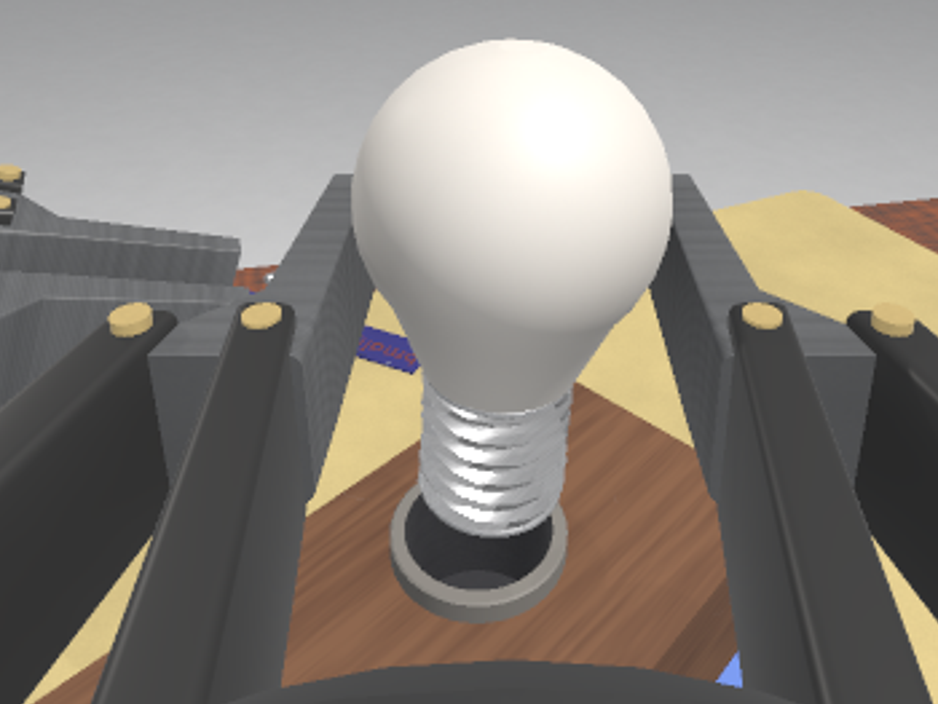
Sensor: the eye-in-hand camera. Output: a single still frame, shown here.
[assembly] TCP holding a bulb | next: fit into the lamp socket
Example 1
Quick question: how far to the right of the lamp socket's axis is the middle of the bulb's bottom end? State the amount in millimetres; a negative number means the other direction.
1.9
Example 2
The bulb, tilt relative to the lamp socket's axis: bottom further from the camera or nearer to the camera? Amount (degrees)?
0°
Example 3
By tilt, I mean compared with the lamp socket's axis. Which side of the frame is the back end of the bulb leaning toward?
Right
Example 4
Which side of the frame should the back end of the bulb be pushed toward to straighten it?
Left
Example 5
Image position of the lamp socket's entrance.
(478,525)
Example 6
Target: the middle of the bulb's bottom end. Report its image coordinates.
(490,482)
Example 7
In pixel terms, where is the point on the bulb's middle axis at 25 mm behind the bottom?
(499,365)
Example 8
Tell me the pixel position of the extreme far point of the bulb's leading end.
(490,435)
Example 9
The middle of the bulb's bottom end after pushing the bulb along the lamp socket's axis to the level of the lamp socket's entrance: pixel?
(489,528)
